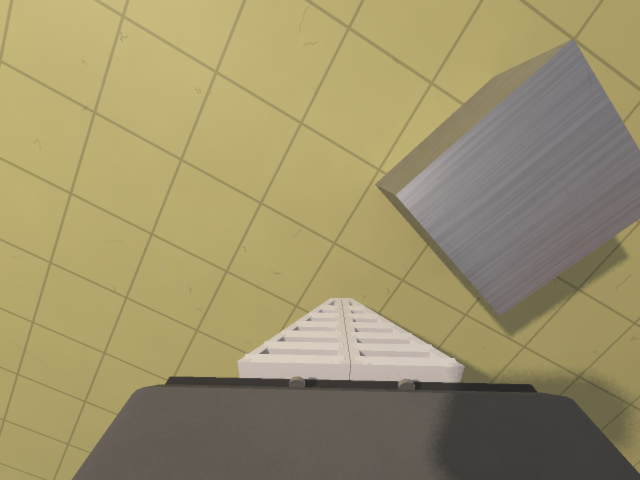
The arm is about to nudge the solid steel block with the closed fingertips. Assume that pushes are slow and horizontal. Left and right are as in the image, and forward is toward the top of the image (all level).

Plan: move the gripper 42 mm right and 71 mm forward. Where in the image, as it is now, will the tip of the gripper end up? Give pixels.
(443, 159)

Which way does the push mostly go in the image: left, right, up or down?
up

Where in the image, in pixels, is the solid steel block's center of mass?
(496, 190)

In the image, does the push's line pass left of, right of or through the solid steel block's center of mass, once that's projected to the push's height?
Left of it

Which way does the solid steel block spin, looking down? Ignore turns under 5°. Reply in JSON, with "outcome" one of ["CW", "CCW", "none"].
{"outcome": "CW"}
